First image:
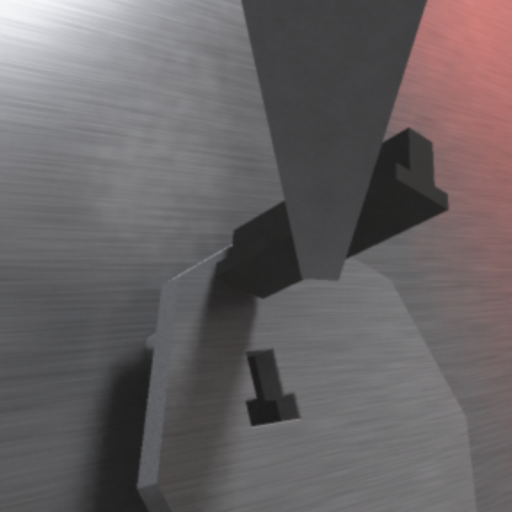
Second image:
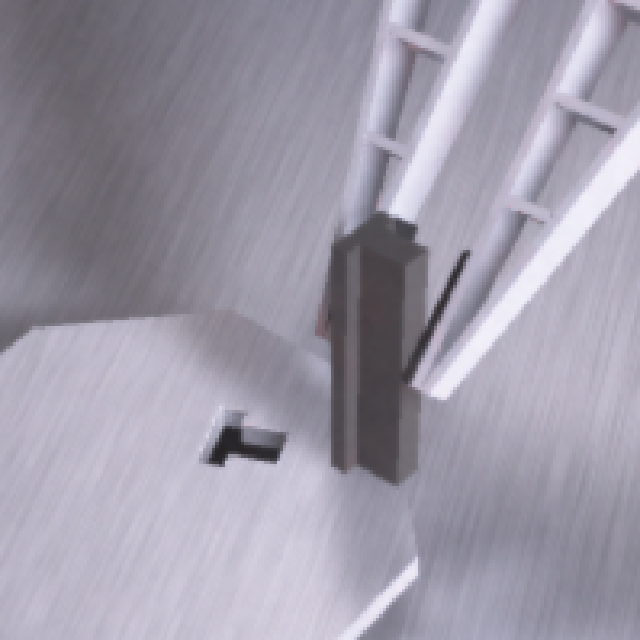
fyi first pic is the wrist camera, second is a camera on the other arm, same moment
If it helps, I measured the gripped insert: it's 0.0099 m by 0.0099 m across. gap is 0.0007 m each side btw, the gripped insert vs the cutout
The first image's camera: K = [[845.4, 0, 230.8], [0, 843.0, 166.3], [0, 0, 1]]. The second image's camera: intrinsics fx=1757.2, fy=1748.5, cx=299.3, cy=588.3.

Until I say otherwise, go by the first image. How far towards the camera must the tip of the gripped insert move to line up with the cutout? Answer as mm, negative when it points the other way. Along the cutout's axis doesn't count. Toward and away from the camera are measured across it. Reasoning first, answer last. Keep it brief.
The first image: tip at [242, 261], cutout at [268, 385]
The second image: tip at [379, 463], cutout at [246, 440]
Let g be the gap along the axis, d the offset away from the first image's camera, and s the offset downward in the first image
s ≈ -19.5 mm
In the first image it looks 2.5 mm out along the axis: 0.75 g + 0.66 d + 0.06 s = 2.5
In the second image it looks -4.9 mm out along the axis: 0.67 g - 0.73 d + 0.1 s = -4.9
Solving: g = 0.7 mm, d = 4.7 mm
So: 4.7
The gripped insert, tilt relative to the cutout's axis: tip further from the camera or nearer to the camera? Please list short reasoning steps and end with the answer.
Tip at [242, 261]
30 mm back along its center line: [375, 188]
If it were straight, that would be at [388, 189]
The difference has a component of 10.2 px nearer to the camera
At about 3.59 px/mm, that's 10.2 / 3.59 = 2.8 mm
Its rear end leans asin(2.8 / 30) = 5° that way, so its tip points further from the camera
So: Further
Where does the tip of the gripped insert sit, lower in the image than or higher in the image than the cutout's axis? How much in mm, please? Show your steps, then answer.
Tip at [242, 261], cutout at [268, 385]
Gap along the axis ≈ 0.8 mm
Pushed straight in, it lands at [238, 263]
Its miss has a component of 124.3 px toward the top of the picture
Scale that way ≈ 6.36 px/mm
Offset = 124.3 / 6.36 = 19.5 mm
So: 19.5 mm higher
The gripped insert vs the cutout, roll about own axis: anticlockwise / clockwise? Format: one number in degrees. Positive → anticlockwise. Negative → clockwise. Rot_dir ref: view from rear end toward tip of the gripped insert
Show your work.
Across its tip, its midline runs from [239, 288] to [244, 235]
Matched to the cutout, that would run from [249, 290] to [235, 233]
So it's rolled about 24° clockwise
So: -24
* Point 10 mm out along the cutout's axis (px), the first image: [316, 368]
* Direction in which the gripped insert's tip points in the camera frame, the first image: [-0.61, 0.41, 0.67]
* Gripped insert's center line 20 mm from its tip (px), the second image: [383, 354]
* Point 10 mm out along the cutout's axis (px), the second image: [241, 392]
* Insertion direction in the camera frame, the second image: [0.04, 0.61, 0.79]
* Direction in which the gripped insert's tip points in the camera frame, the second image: [0.01, 0.68, 0.73]
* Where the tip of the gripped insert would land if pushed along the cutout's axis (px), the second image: [379, 466]
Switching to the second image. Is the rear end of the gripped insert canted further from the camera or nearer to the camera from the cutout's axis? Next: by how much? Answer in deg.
5° further
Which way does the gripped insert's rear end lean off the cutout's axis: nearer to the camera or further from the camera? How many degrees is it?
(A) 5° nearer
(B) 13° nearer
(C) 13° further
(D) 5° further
D
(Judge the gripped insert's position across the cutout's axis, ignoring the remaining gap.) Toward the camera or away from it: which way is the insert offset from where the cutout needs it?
Toward
